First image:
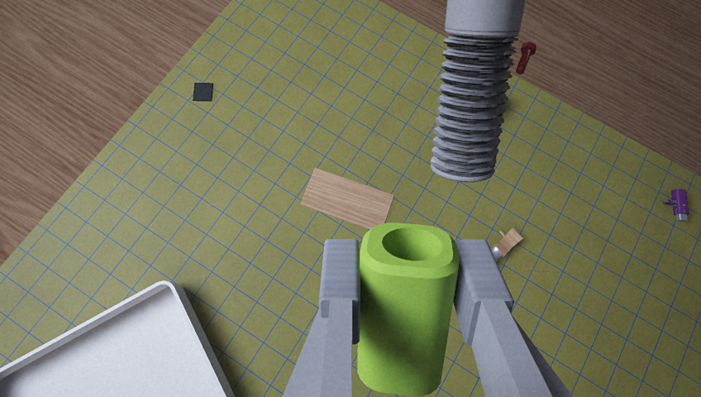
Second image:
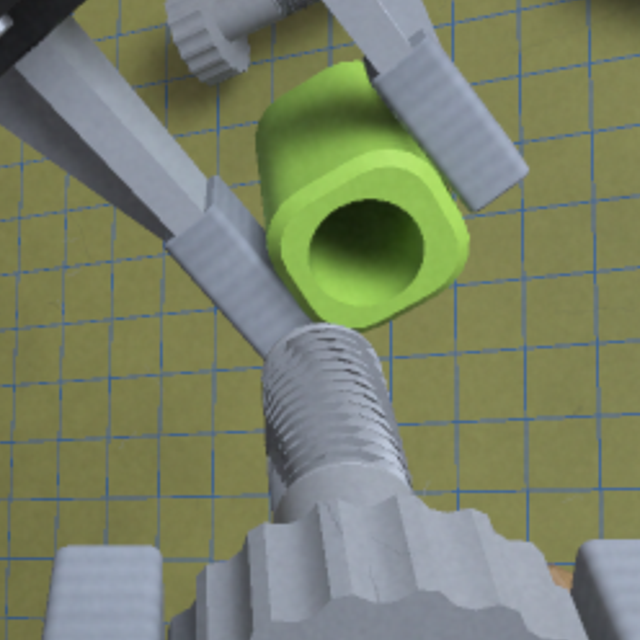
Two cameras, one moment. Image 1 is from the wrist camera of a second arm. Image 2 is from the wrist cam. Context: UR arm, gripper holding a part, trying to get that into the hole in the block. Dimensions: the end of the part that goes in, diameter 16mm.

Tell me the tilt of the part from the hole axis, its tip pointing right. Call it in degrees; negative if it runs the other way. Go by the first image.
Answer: 0
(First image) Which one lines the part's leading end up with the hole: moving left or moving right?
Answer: Left
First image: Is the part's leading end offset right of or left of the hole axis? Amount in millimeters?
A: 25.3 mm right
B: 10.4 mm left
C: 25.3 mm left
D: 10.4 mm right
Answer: D
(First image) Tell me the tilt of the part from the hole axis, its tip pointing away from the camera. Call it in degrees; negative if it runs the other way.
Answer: 0
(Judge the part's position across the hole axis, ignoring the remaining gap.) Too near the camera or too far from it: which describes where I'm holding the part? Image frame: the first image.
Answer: Too far from it.
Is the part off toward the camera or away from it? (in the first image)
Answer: away
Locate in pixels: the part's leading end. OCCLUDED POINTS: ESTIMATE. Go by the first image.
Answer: (461,170)
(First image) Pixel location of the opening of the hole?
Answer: (412,243)
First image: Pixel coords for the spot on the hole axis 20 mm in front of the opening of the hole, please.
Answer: (418,175)
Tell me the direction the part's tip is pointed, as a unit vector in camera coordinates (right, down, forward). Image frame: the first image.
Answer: [-0.01, 0.89, 0.45]
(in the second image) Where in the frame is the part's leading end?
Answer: (320,374)
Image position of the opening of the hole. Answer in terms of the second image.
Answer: (366,253)
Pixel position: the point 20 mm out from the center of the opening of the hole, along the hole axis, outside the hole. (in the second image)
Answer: (384,317)
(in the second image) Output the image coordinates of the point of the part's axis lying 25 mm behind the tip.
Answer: (339,482)
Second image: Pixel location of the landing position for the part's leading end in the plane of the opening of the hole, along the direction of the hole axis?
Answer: (308,301)
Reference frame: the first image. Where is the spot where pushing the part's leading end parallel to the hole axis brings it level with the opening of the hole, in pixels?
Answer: (451,242)
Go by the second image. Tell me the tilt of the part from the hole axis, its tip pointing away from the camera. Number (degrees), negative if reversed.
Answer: 0
